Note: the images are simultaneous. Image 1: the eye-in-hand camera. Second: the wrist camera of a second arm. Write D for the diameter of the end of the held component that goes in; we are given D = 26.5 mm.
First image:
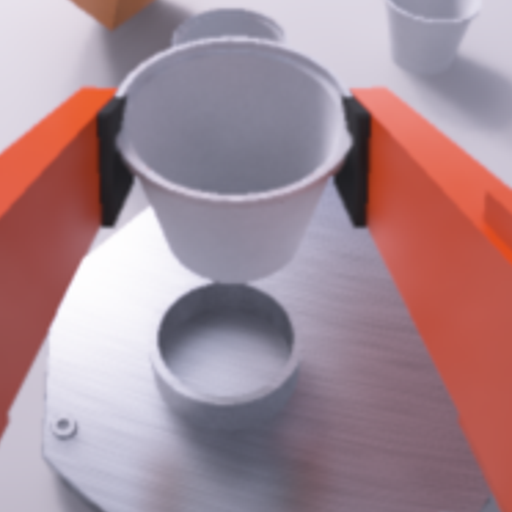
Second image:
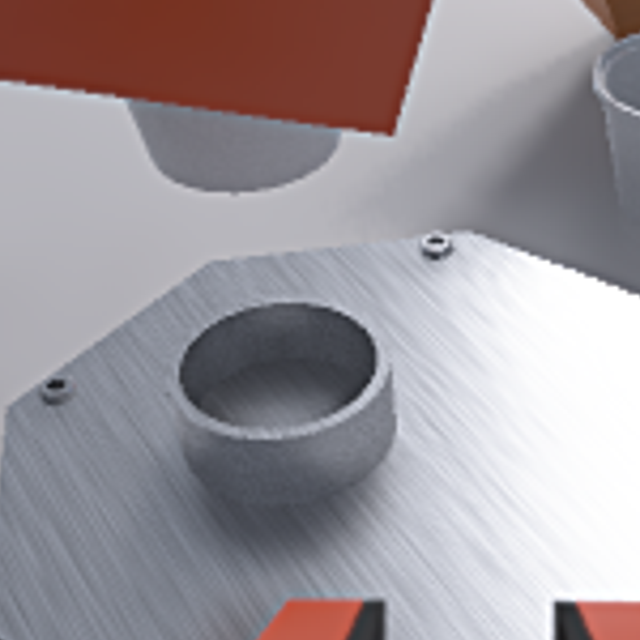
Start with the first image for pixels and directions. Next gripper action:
It's lined up and straight, so slide it straight in.
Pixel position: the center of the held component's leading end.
(233, 227)
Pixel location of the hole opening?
(225, 336)
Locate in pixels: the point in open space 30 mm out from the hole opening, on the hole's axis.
(224, 260)
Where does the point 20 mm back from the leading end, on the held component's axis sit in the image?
(233, 153)
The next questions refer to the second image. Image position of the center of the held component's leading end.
(245, 140)
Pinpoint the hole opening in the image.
(278, 363)
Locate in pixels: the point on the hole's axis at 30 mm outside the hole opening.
(253, 204)
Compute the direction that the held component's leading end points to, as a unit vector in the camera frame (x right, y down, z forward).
[0.02, 0.70, 0.72]
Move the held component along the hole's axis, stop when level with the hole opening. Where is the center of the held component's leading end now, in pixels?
(282, 371)
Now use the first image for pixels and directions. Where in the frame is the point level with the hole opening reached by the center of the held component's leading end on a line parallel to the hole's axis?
(233, 340)
